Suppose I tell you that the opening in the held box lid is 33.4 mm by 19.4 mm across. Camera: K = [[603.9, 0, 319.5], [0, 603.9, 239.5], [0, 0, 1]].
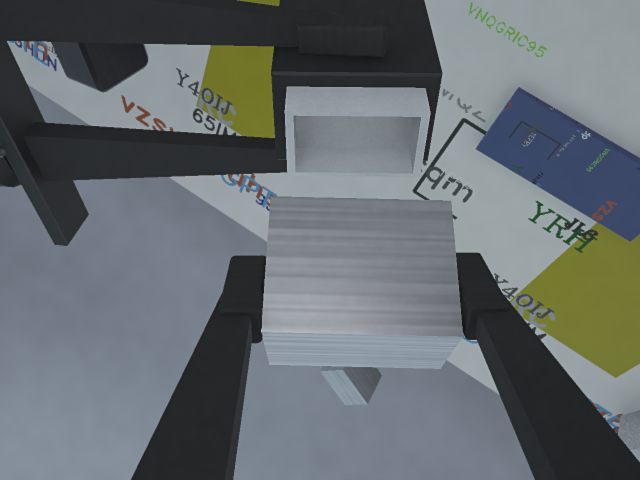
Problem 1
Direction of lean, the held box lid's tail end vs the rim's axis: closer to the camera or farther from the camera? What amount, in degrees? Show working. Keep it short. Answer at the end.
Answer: Leading end at (357, 223)
20 mm back along its center line: (357, 311)
If it were straight, that would be at (360, 296)
The difference has a component of 18.3 px farther from the camera
At about 3.12 px/mm, that's 18.3 / 3.12 = 5.9 mm
Its tail end leans asin(5.9 / 20) = 17° that way, so its leading end points closer to the camera
Answer: 17° farther

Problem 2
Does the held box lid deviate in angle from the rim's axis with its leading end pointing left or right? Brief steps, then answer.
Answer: Leading end at (357, 223)
20 mm back along its center line: (357, 311)
If it were straight, that would be at (360, 296)
The difference has a component of 3.9 px left
At about 5.07 px/mm, that's 3.9 / 5.07 = 0.8 mm
Its tail end leans asin(0.8 / 20) = 2° that way, so its leading end points right
Answer: right

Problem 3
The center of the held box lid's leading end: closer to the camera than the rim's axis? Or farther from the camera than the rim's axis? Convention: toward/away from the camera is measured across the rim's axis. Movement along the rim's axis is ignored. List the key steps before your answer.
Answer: Leading end at (357, 223), rim at (355, 145)
Gap along the axis ≈ 21.9 mm
Pushed straight on, it lands at (354, 160)
Its miss has a component of 14.4 px farther from the camera
Scale that way ≈ 3.33 px/mm
Offset = 14.4 / 3.33 = 4.3 mm
Answer: farther

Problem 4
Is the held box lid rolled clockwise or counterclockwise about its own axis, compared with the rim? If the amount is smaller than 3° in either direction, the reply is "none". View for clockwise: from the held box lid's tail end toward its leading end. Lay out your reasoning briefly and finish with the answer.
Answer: Across its leading end, its midline runs from (273, 221) to (440, 225)
Matched to the rim, that would run from (273, 222) to (441, 225)
So it's rolled about 0°
Answer: none

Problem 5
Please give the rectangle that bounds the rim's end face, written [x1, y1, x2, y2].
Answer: [284, 111, 430, 177]

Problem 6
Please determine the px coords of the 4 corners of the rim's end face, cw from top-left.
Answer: (284, 111), (430, 112), (420, 177), (287, 175)

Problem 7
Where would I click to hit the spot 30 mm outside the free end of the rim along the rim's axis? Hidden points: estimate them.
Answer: (360, 236)

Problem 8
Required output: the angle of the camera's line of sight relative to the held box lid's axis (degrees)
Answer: 62

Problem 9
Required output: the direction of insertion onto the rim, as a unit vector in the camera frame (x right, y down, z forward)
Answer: [0.01, -0.72, 0.69]

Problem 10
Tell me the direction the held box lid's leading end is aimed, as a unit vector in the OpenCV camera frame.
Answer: [0.02, -0.89, 0.45]

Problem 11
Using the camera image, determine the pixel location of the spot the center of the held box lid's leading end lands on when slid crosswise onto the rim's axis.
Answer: (358, 209)
